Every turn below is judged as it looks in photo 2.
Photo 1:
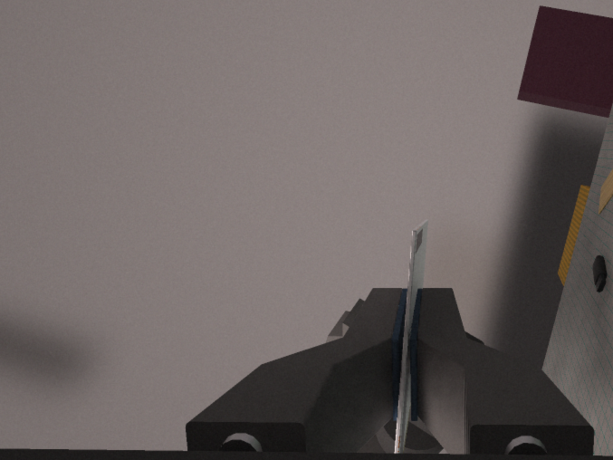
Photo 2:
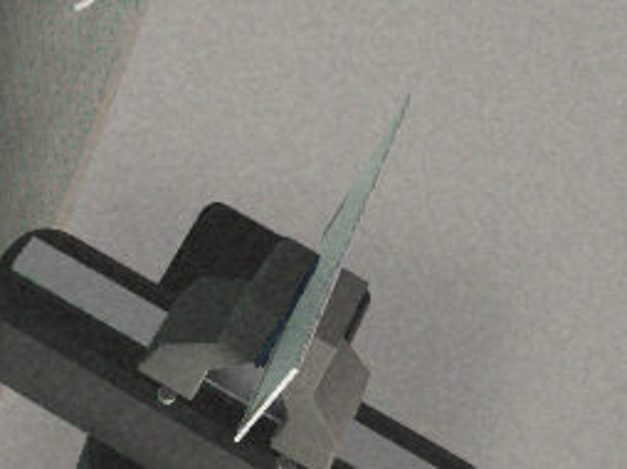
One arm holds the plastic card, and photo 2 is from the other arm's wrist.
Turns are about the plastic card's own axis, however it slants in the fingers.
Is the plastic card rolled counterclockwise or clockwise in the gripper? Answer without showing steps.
Counterclockwise
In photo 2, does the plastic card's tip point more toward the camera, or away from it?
Toward
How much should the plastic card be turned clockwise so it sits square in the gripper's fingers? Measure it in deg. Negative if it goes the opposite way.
4.8
